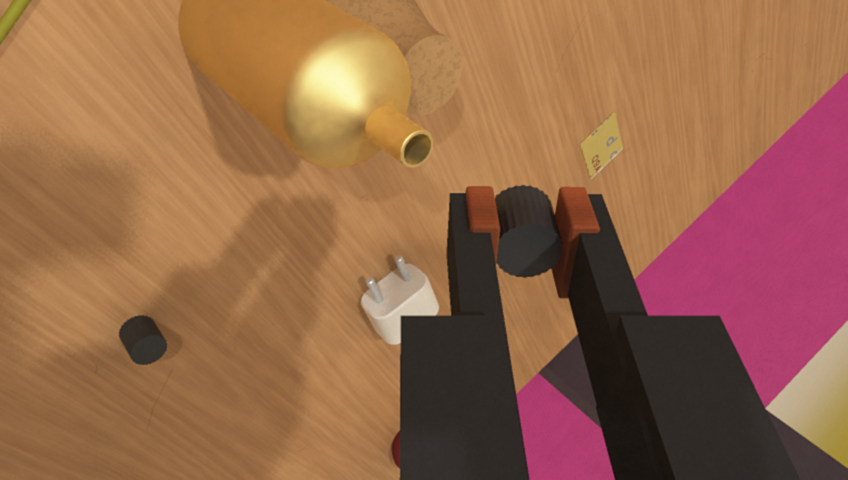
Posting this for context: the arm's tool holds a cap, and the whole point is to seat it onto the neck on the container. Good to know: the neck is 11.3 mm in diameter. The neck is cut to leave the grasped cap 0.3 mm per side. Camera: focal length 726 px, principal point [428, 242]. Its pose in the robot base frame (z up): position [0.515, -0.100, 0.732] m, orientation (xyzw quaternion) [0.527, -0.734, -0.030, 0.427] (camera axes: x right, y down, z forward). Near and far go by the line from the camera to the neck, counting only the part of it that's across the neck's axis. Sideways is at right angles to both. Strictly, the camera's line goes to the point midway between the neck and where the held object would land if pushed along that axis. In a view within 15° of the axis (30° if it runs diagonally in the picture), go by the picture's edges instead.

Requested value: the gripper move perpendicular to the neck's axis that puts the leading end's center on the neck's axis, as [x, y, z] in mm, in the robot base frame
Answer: [-2.1, 0.8, 0.0]
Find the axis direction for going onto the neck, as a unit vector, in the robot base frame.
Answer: [0.00, 0.00, -1.00]
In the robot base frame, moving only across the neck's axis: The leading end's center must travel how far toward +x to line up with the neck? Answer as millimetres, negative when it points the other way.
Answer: -2.1
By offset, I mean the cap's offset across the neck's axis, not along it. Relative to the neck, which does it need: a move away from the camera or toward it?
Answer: away
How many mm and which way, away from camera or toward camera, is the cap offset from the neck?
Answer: 1.1 mm toward the camera.
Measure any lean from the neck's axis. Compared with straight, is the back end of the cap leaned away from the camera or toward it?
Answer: Toward the camera
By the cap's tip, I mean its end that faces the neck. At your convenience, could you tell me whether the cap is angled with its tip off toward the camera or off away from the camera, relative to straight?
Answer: Away
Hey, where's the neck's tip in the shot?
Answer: [417, 149]
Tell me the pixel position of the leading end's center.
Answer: [519, 211]
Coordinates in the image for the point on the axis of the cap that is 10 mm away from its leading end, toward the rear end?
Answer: [525, 237]
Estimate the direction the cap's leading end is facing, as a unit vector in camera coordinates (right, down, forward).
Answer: [-0.03, -0.62, 0.78]
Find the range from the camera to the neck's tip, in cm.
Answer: 20.0 cm
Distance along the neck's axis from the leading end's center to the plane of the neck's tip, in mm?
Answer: 40.6 mm
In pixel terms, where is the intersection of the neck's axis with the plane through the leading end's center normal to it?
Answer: [517, 220]
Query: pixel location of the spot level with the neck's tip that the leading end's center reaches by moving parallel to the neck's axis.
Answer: [419, 142]
